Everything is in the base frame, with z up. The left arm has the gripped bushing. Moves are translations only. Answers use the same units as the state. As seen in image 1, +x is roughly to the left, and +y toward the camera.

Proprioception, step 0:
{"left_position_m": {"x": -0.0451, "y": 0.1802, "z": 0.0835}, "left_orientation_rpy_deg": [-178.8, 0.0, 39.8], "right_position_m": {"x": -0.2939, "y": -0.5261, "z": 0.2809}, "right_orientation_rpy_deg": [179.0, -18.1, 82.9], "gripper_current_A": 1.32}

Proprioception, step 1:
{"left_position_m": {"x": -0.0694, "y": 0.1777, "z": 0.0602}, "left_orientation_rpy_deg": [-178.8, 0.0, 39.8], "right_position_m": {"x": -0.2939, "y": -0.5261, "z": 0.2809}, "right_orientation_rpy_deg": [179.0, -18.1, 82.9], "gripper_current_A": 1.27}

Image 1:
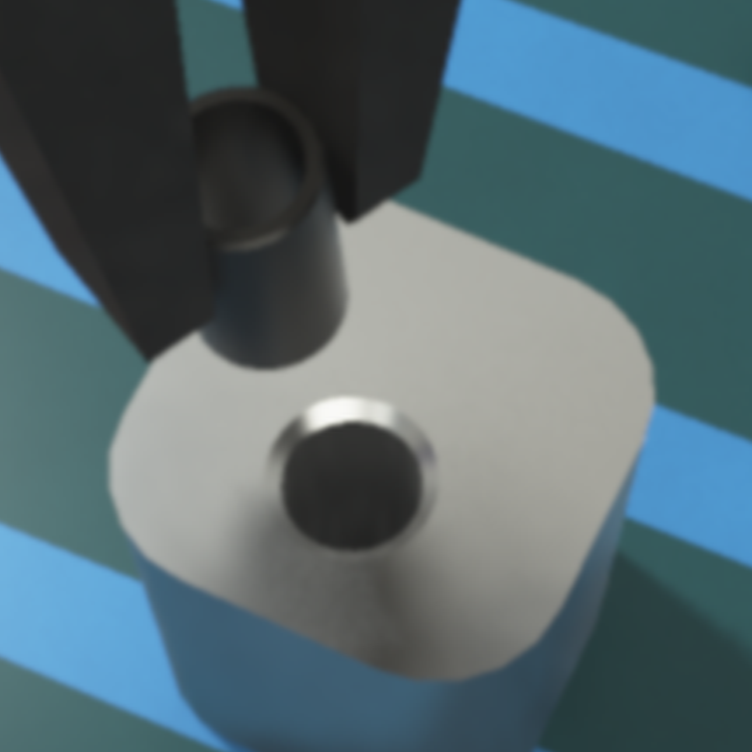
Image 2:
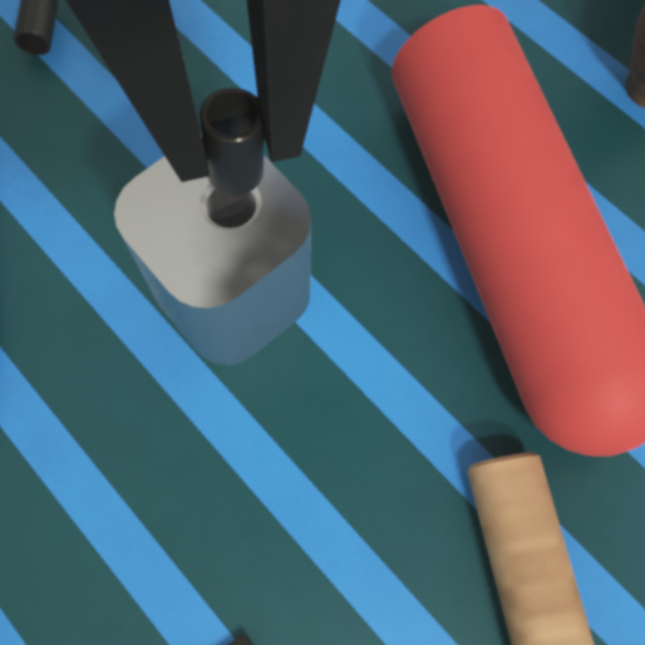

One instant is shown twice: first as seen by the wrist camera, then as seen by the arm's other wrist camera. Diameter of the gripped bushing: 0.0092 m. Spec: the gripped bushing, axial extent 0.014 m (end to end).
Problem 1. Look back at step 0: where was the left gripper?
{"x": -0.0451, "y": 0.1802, "z": 0.0835}

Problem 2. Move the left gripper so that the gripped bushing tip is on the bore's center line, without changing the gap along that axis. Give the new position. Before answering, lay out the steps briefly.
Now at {"x": -0.0694, "y": 0.1777, "z": 0.0602}
Move by {"x": -0.0044, "y": 0.0028, "z": 0.0000}
x: -0.0694 - 0.0044 = -0.0738
y: 0.1777 + 0.0028 = 0.1805
z: 0.0602 + 0.0000 = 0.0602
Answer: {"x": -0.0738, "y": 0.1805, "z": 0.0602}
